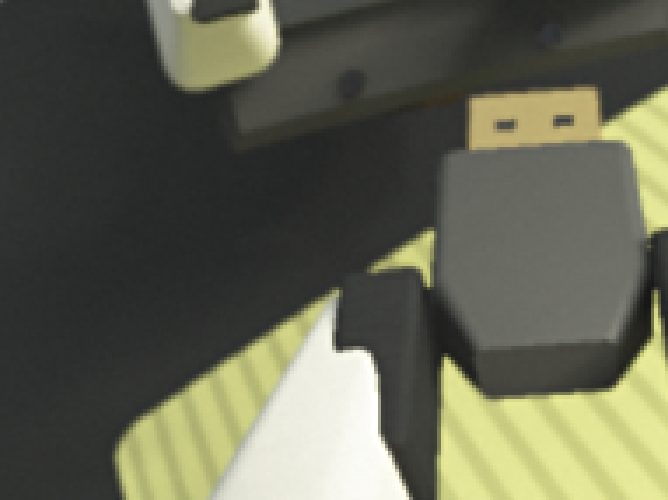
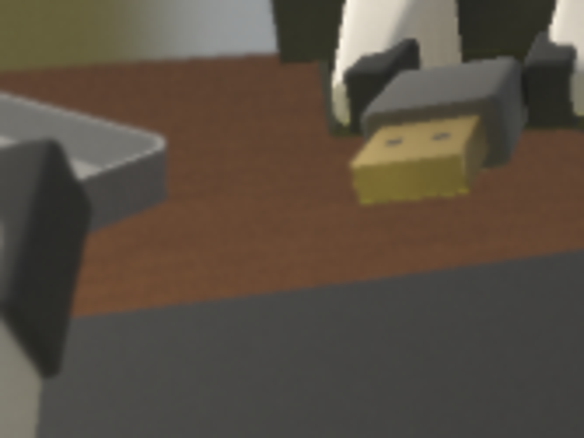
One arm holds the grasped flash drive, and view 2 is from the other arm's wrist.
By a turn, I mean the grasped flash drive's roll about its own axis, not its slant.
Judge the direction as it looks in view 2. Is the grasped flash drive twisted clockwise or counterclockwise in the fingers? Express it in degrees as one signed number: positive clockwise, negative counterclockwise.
-5
